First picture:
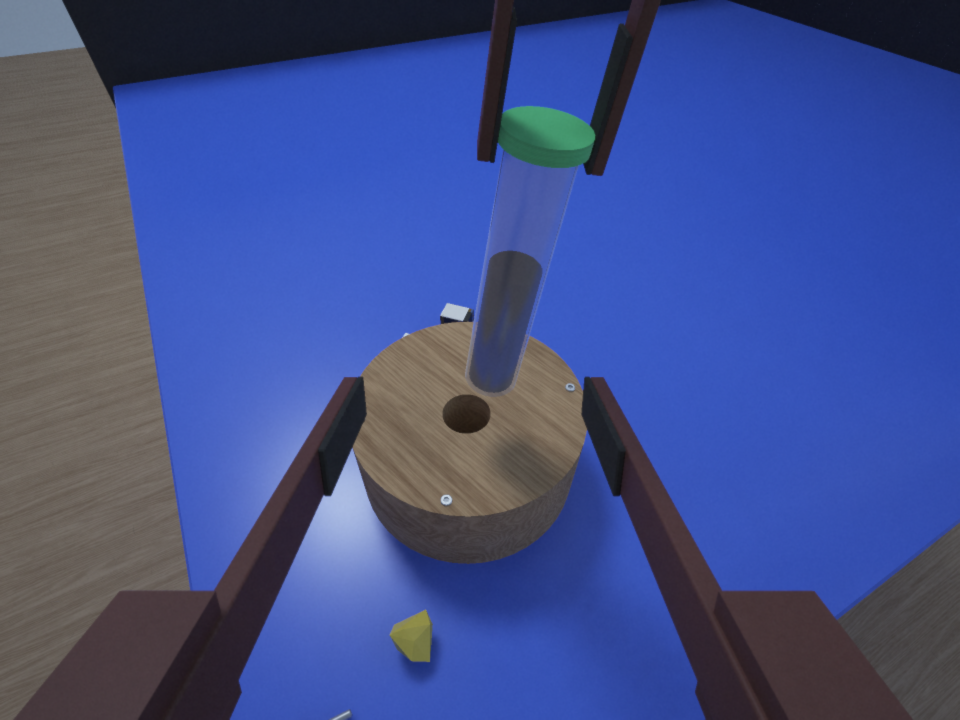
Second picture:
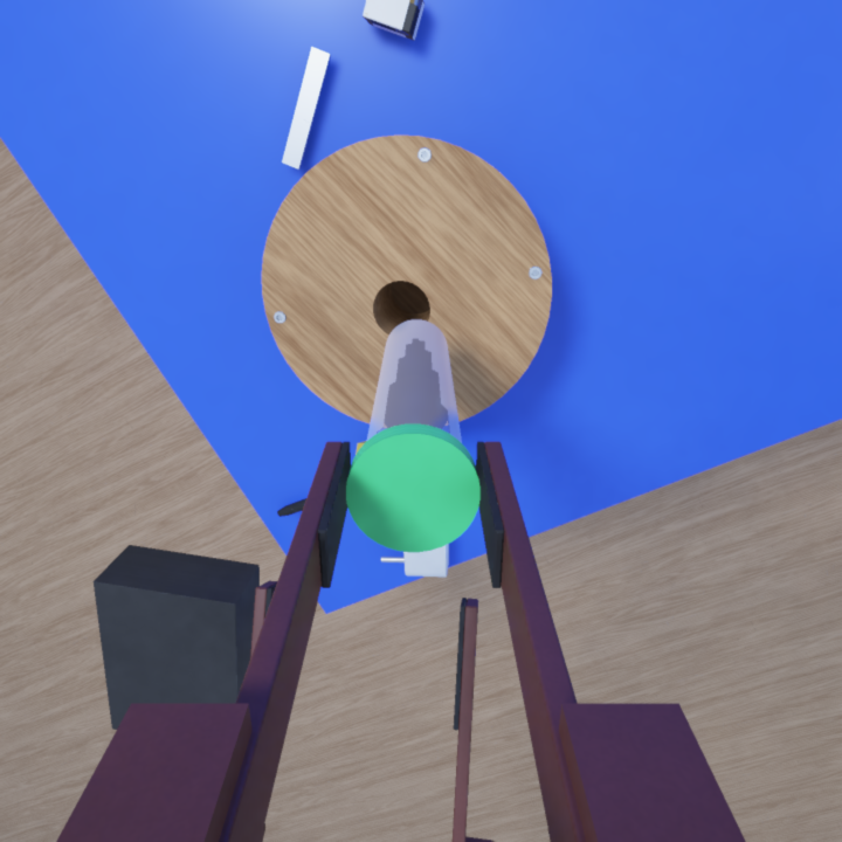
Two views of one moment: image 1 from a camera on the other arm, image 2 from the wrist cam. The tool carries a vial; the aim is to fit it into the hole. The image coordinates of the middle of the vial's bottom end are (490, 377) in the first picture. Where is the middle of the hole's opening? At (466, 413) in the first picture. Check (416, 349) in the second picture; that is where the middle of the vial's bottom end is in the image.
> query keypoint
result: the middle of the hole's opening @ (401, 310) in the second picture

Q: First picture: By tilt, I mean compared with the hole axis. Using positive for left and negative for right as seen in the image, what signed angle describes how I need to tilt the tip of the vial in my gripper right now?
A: -6.5°
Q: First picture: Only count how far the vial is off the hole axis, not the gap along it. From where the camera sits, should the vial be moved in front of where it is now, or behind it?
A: behind
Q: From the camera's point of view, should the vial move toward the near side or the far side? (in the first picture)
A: Toward the far side.
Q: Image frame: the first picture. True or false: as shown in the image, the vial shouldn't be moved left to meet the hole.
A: False
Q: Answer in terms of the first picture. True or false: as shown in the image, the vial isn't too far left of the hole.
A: True
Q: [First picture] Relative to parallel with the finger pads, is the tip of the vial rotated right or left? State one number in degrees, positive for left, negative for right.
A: 0.0
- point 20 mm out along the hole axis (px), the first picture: (466, 393)
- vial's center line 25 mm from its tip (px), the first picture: (497, 345)
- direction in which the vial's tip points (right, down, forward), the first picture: [-0.13, 0.67, 0.73]
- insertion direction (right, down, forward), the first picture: [-0.02, 0.67, 0.74]
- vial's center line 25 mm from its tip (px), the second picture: (416, 366)
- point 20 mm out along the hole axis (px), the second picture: (395, 318)
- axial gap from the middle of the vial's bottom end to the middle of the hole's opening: 44 mm
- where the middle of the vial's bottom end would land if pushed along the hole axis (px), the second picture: (426, 326)
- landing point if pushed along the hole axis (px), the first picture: (488, 424)
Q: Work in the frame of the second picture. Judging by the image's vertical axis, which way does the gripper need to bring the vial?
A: Up
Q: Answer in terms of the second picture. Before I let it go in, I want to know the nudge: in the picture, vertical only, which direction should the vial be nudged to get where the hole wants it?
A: Up
